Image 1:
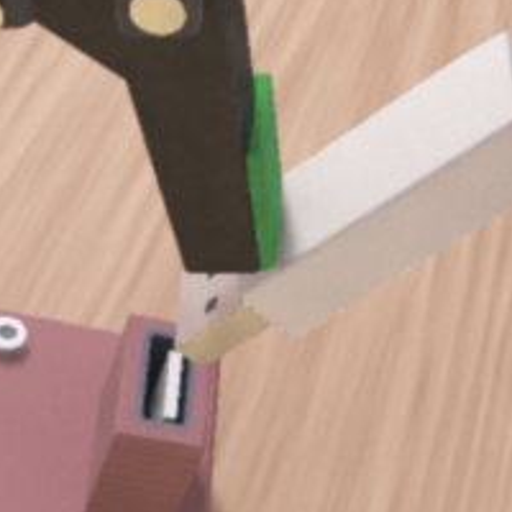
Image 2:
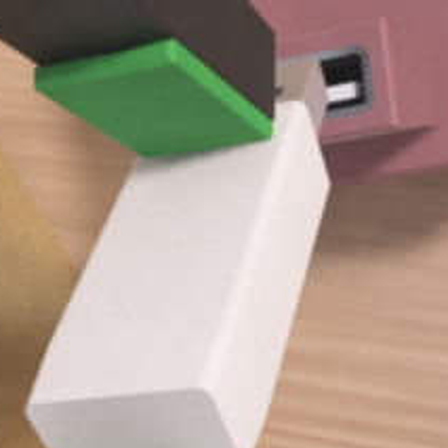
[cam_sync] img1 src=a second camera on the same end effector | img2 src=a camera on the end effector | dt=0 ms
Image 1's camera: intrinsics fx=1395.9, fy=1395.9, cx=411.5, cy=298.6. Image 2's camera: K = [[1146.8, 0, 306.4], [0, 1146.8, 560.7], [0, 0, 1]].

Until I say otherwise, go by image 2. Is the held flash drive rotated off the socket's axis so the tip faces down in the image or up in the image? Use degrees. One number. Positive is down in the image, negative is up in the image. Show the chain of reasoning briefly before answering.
Tip at [265, 88]
30 mm back along its center line: [195, 278]
If it were straight, that would be at [115, 87]
The difference has a component of 193.0 px down in the image
At about 13.32 px/mm, that's 193.0 / 13.32 = 14.5 mm
Its tail end leans asin(14.5 / 30) = 29° that way, so its tip points up in the image
Answer: -29

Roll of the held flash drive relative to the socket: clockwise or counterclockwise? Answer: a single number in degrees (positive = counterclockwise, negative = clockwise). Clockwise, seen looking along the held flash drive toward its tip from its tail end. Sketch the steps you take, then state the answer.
Across its tip, its midline runs from [209, 99] to [323, 77]
Matched to the socket, that would run from [210, 100] to [323, 76]
So it's rolled about 1° clockwise
Answer: -1

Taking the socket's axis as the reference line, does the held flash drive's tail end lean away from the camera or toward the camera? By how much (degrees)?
Toward, 9°
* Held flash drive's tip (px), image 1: [191, 320]
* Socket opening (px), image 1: [167, 378]
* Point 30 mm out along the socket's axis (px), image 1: [232, 220]
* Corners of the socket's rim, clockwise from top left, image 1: [150, 333], [191, 341], [184, 426], [141, 418]
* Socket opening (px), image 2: [308, 88]
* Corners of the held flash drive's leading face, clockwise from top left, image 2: [201, 78], [317, 55], [329, 99], [216, 119]
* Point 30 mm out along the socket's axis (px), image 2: [186, 87]
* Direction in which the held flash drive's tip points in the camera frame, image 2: [0.17, -0.77, 0.61]
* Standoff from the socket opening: 12.1 mm
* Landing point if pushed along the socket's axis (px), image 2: [308, 89]
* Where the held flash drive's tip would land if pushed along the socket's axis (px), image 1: [167, 379]
